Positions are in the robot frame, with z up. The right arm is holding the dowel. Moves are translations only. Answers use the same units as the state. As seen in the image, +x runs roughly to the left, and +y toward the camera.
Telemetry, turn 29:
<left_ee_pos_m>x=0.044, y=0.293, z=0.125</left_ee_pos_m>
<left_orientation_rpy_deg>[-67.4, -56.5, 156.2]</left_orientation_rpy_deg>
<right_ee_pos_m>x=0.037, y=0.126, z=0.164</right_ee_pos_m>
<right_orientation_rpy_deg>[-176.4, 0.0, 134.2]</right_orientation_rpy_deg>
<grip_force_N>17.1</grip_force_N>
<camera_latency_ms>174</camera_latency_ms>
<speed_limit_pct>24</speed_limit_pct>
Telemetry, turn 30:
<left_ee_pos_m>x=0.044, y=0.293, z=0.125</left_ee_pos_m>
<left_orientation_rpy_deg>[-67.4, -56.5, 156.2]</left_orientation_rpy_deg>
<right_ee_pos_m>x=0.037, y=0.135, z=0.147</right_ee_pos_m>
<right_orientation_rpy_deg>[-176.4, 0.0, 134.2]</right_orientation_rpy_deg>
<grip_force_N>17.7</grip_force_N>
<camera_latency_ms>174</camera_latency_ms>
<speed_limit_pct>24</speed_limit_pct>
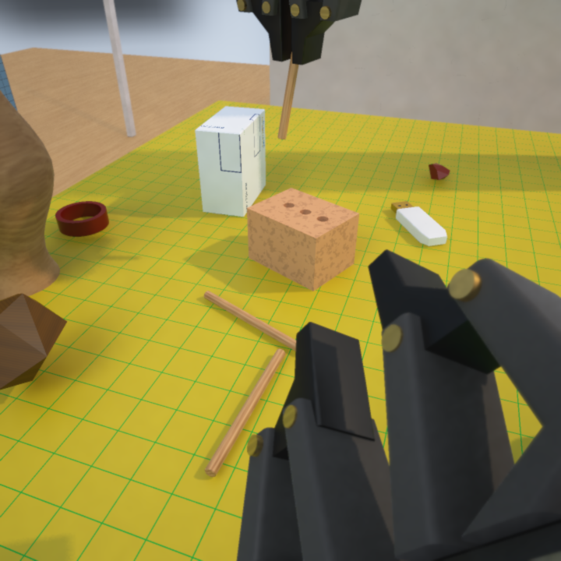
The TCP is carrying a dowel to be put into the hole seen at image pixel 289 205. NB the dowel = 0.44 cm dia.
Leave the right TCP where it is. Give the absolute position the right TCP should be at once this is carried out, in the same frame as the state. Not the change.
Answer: x=0.037, y=0.135, z=0.147

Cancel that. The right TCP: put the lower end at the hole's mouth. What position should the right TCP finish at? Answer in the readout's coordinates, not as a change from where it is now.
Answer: x=0.033, y=0.135, z=0.110
